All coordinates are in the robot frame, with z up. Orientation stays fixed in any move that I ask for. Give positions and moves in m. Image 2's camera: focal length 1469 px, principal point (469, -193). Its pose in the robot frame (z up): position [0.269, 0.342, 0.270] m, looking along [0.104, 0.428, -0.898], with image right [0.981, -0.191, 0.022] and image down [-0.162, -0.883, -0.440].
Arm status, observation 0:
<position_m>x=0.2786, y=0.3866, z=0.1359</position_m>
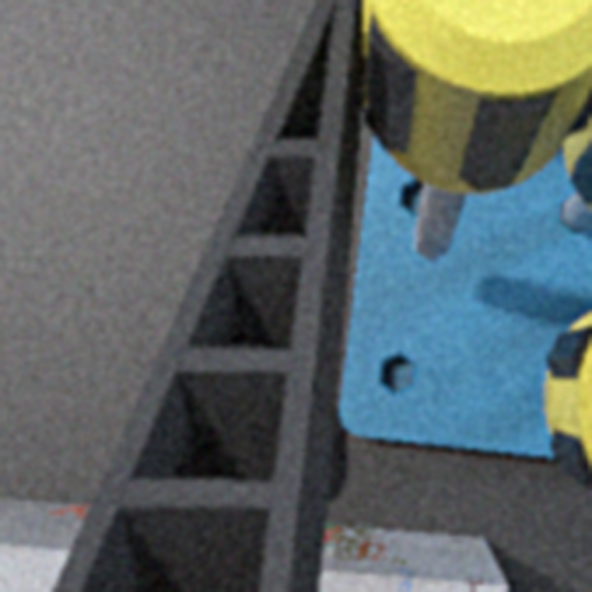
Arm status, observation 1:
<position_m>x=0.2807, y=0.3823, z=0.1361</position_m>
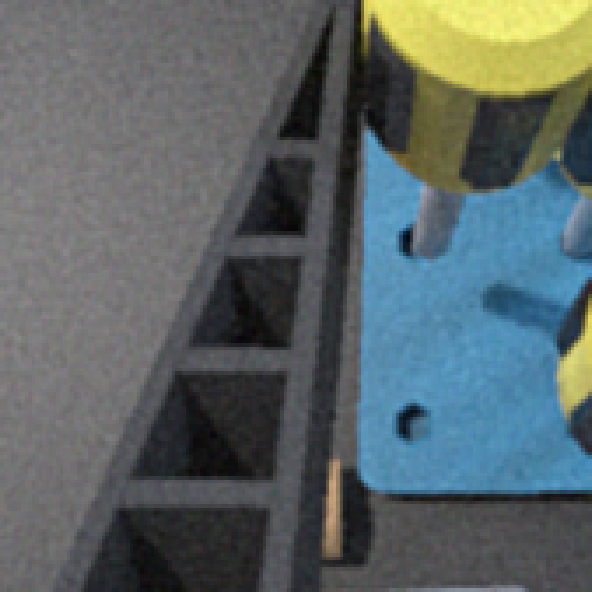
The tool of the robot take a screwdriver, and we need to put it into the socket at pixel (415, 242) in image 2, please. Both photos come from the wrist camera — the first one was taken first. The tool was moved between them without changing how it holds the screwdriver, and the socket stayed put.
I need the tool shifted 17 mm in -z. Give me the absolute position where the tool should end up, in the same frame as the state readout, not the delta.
x=0.2807, y=0.3823, z=0.1191
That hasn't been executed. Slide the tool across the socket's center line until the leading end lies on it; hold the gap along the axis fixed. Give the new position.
x=0.2789, y=0.3880, z=0.1361
